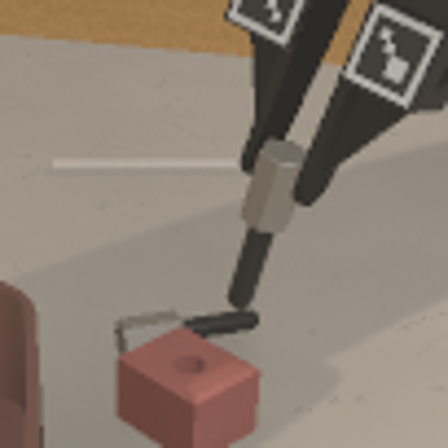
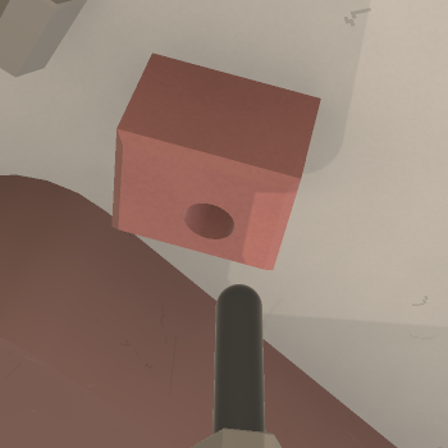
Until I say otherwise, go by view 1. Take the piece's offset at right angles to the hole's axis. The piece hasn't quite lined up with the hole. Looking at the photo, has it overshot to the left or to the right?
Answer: It has overshot to the right.

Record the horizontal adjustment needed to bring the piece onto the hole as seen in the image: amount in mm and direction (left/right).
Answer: 11.1 mm left

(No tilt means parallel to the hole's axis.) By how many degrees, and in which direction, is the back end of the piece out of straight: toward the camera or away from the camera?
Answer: 6°, toward the camera

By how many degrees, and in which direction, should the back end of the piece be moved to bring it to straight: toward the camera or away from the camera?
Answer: 6°, away from the camera

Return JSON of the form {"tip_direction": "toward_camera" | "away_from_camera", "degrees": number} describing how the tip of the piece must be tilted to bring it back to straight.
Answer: {"tip_direction": "toward_camera", "degrees": 6}

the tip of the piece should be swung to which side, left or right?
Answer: right

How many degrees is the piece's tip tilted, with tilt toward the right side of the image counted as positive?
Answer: -11°
